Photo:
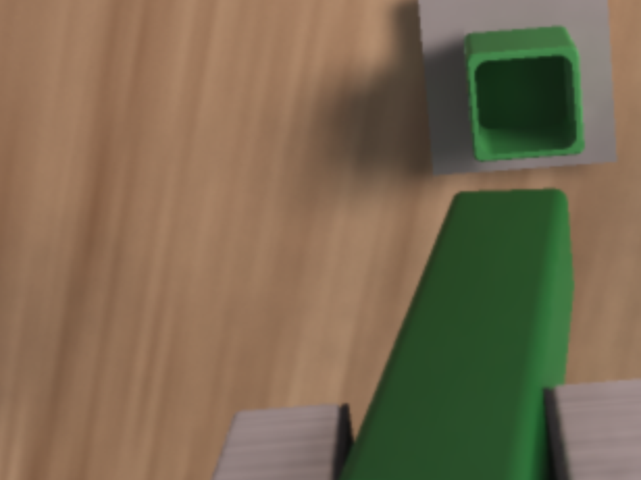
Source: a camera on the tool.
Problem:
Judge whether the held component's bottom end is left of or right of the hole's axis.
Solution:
left

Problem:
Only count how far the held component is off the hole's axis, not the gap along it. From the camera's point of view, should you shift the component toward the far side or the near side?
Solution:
The near side

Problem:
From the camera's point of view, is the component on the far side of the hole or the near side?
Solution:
The far side

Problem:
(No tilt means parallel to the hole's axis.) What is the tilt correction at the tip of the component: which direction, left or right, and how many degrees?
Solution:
Left, 9°

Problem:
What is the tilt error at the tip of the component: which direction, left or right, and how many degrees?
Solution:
Right, 9°
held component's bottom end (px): [512, 243]
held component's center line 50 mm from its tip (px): [462, 455]
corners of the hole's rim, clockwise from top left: [473, 61], [571, 53], [577, 148], [480, 155]
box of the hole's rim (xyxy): [473, 53, 577, 155]
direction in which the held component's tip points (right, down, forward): [0.17, -0.19, 0.97]
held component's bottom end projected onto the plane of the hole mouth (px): [494, 139]
